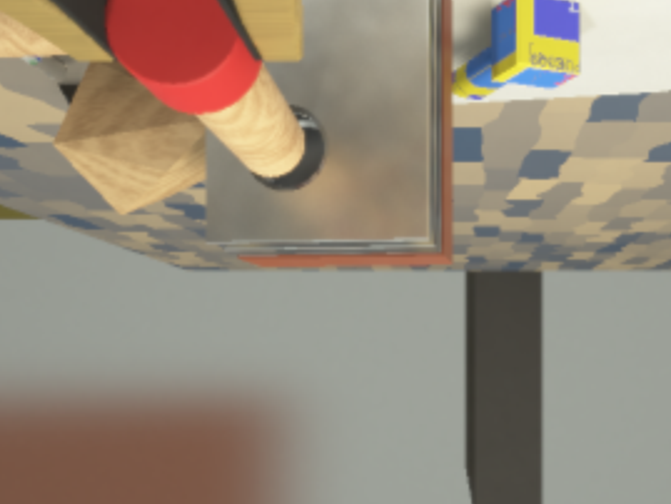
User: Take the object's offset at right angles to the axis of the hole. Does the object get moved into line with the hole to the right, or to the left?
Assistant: right
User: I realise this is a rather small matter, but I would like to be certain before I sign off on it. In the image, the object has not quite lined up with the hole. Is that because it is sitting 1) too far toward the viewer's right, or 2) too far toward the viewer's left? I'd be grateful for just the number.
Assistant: 2
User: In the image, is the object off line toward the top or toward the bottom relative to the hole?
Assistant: Toward the top
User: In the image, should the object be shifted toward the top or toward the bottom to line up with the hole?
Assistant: Toward the bottom
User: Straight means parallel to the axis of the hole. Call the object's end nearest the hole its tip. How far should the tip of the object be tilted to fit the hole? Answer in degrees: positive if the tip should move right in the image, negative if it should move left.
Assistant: +6°
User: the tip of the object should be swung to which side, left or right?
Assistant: right
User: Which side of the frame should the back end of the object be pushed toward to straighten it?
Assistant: Left
